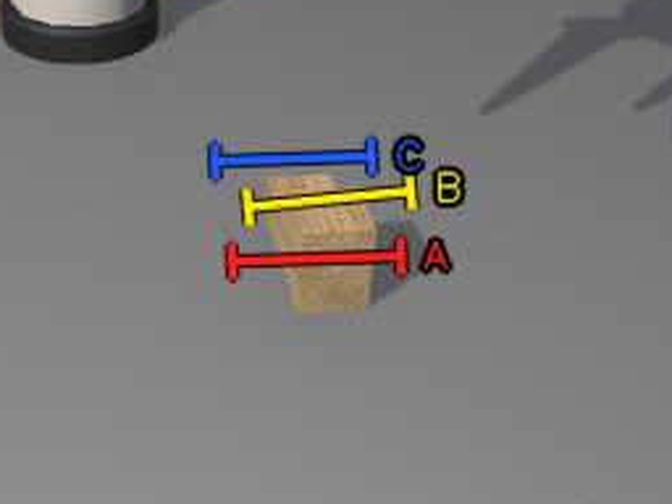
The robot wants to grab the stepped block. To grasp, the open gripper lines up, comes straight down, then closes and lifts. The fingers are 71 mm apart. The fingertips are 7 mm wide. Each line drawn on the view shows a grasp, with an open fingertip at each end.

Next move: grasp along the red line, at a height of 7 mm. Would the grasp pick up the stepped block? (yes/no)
yes
